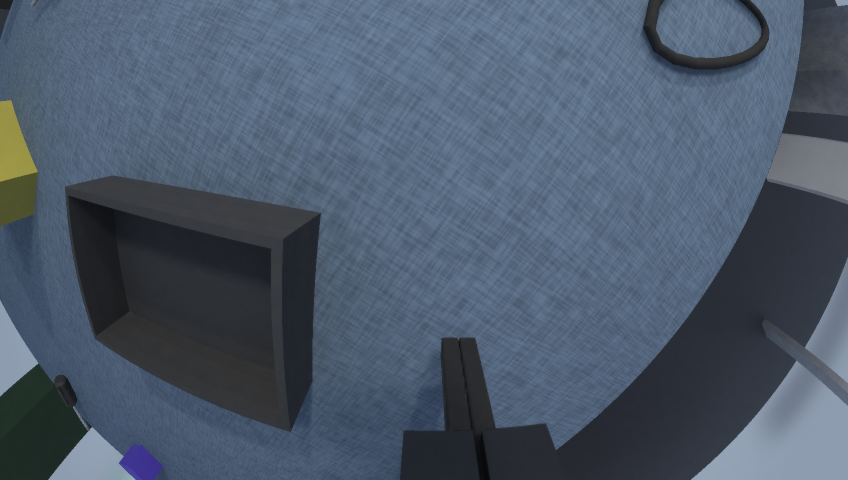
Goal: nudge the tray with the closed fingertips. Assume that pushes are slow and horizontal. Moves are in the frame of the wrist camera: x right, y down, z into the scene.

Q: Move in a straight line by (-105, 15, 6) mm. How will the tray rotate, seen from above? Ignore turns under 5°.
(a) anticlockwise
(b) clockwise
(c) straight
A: b

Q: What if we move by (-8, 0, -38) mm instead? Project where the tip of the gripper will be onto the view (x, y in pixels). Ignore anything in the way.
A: (442, 392)

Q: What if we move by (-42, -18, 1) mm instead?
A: (349, 298)
